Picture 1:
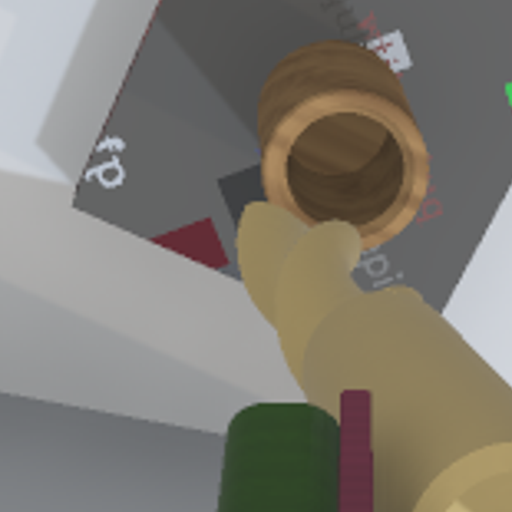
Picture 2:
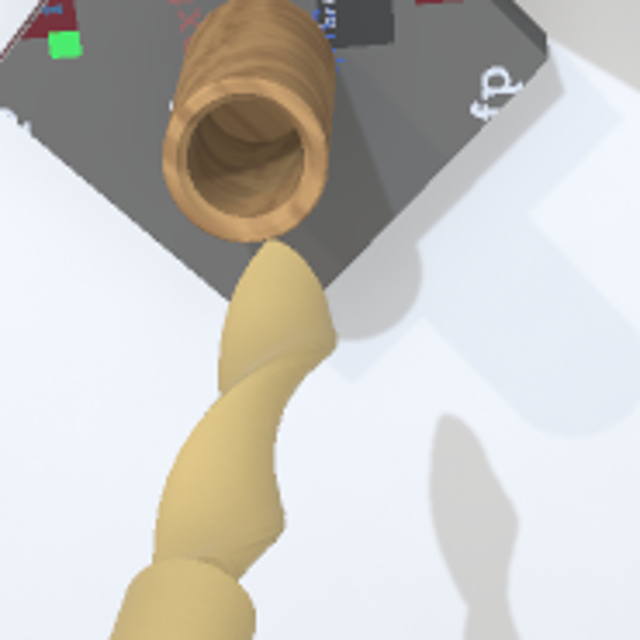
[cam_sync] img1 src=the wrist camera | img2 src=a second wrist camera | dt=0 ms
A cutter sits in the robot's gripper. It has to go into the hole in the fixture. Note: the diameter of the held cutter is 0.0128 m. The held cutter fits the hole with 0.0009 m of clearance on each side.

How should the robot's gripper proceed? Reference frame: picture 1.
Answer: Tilt the cutter's tail end 7° left and 7° farther from the camera, pivoting on its leading end. Shift the cutter 7.8 mm right and 1.5 mm farther from the camera. Then slide it straight in.
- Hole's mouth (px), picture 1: (345, 173)
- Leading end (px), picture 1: (289, 245)
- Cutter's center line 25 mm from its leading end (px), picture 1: (323, 292)
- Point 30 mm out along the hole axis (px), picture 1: (363, 251)
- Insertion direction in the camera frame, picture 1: [-0.07, -0.43, 0.90]
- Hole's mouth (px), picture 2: (244, 164)
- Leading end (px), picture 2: (295, 288)
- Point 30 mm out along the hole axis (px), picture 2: (226, 274)
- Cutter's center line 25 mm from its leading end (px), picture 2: (253, 419)
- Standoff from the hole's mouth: 28.2 mm
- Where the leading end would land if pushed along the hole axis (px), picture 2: (306, 183)
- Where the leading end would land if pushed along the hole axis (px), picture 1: (280, 172)

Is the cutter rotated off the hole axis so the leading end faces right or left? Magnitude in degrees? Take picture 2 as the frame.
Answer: 7° right

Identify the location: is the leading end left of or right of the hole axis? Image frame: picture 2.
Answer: Right
